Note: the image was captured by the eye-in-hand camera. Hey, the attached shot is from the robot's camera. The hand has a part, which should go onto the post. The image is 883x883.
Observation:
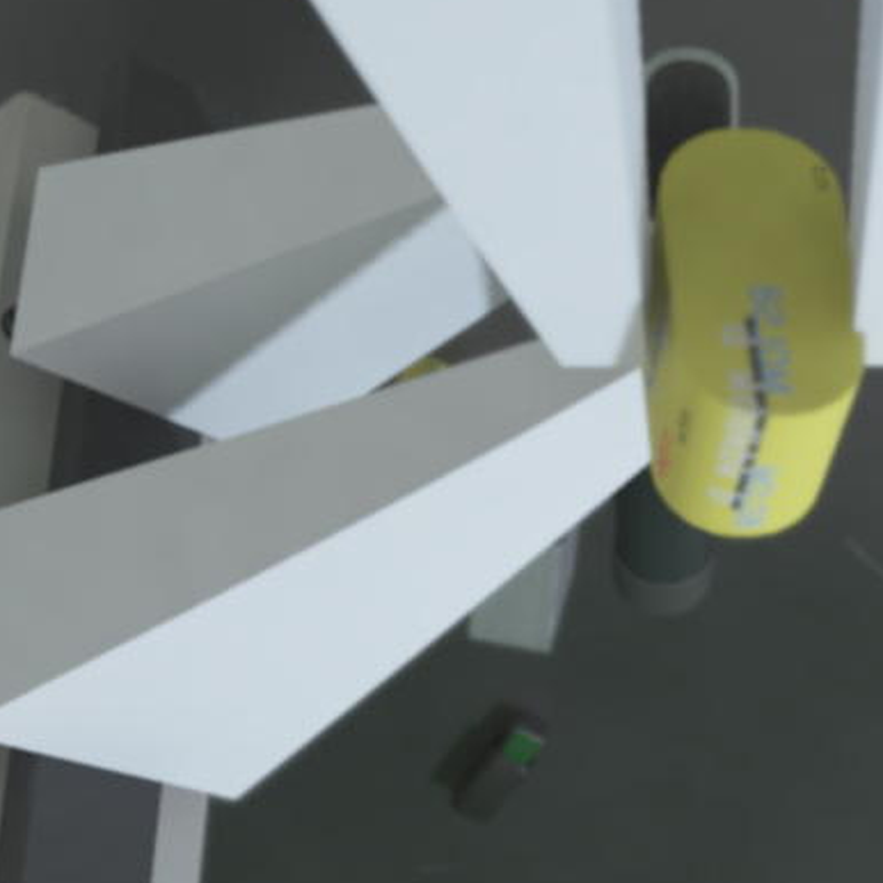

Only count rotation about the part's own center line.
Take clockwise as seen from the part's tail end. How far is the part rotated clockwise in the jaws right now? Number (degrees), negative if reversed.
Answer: -6
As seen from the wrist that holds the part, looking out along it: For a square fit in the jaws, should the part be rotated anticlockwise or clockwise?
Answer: clockwise
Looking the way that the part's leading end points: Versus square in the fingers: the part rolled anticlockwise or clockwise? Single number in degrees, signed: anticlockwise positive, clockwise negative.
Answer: +6
